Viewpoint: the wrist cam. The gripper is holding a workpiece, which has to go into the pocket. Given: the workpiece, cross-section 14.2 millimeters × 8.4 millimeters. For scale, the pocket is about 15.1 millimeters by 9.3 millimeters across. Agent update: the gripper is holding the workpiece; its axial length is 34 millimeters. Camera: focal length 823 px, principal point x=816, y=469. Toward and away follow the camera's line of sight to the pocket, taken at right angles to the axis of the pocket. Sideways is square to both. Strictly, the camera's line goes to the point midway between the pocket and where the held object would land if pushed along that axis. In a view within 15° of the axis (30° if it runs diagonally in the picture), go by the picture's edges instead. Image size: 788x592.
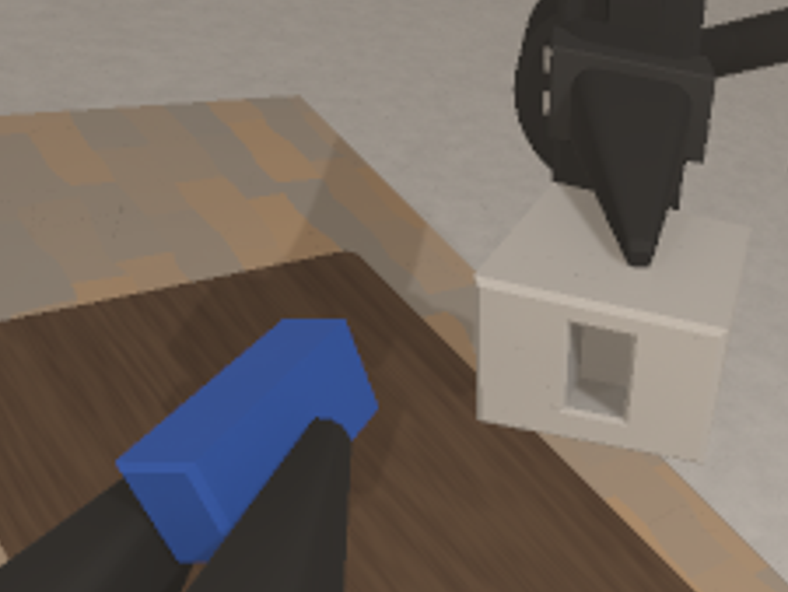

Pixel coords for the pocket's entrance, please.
x=596, y=375
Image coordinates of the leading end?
x=335, y=362
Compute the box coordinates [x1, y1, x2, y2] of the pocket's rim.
[563, 325, 631, 421]
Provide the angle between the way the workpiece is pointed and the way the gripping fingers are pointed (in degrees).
15°
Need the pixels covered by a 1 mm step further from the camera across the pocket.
5.5
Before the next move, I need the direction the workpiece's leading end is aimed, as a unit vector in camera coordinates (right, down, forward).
[0.02, -0.60, 0.80]
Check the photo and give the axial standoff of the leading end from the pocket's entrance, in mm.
8 mm
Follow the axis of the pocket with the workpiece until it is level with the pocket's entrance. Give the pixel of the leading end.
x=361, y=336
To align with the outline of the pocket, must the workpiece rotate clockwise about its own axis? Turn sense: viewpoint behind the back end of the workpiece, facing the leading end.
yes
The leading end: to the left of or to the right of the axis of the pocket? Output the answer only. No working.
left
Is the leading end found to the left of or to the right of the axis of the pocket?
left
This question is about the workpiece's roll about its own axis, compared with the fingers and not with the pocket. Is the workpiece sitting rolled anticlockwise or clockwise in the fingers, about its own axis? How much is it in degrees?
anticlockwise, 3°
